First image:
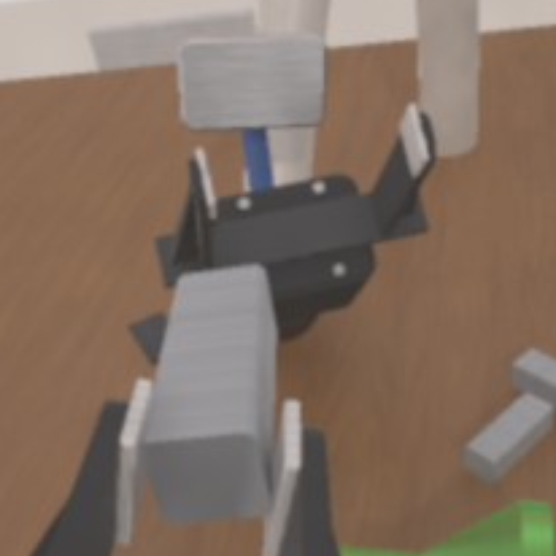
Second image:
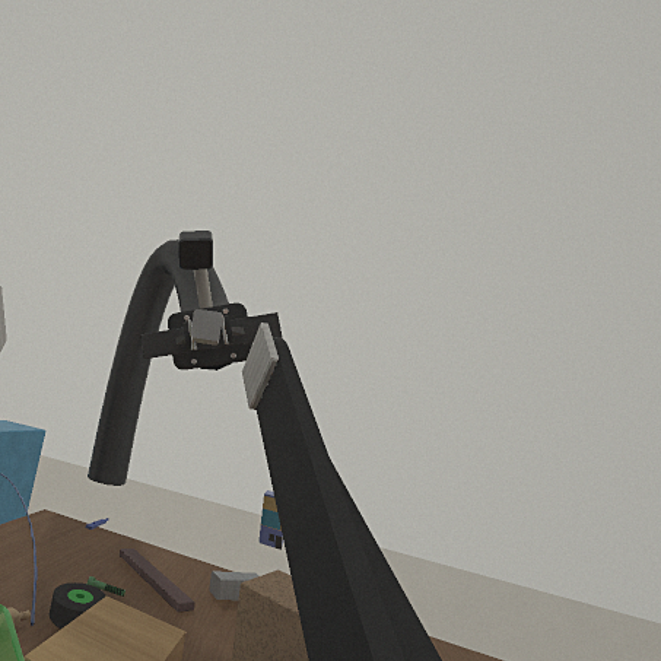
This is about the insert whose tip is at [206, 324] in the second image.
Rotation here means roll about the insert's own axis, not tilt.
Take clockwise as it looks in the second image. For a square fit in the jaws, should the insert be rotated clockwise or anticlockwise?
Anticlockwise
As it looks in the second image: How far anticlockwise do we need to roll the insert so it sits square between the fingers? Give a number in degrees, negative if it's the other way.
18
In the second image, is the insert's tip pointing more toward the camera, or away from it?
Toward
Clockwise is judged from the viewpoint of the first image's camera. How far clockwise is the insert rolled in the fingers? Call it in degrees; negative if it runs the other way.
-18
